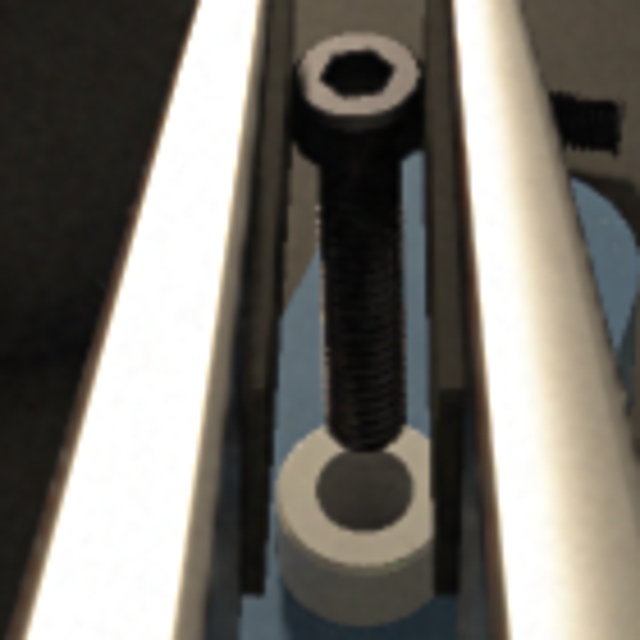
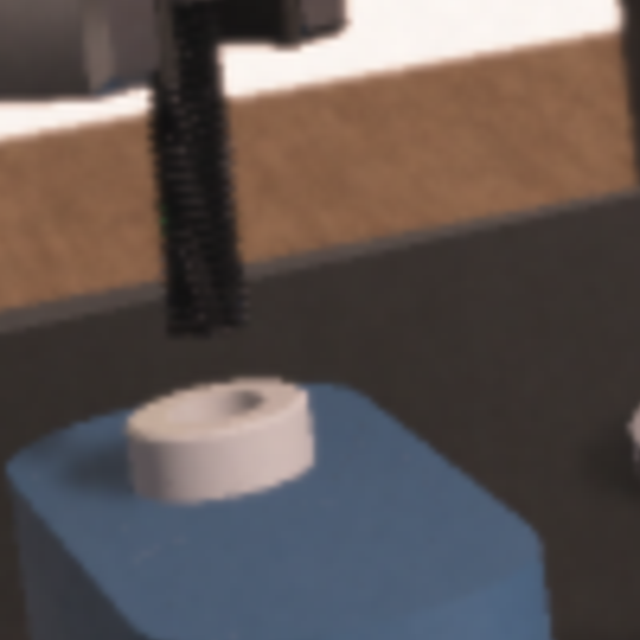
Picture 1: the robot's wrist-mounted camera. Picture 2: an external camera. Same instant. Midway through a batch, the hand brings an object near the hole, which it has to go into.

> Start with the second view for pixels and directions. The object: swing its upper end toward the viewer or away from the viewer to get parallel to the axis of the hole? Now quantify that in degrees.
0°

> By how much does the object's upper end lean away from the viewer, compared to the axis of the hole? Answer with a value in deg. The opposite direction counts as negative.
0

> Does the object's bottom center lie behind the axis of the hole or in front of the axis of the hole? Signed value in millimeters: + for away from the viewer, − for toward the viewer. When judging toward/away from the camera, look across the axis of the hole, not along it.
-0.2

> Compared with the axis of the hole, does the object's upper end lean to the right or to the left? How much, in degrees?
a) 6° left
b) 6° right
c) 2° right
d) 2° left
c

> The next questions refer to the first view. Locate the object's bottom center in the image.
(366, 420)

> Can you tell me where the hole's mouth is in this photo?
(365, 488)

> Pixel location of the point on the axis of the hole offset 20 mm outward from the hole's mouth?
(369, 255)

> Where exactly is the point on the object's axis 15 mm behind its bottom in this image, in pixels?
(361, 240)

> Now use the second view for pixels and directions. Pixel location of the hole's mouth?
(215, 407)

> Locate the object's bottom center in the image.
(207, 328)

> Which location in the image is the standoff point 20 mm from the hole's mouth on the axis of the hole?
(180, 133)

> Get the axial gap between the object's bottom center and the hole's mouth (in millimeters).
5.8

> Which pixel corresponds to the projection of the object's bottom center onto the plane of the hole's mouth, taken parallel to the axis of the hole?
(217, 407)

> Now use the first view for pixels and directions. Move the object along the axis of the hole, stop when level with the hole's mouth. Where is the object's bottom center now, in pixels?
(365, 485)
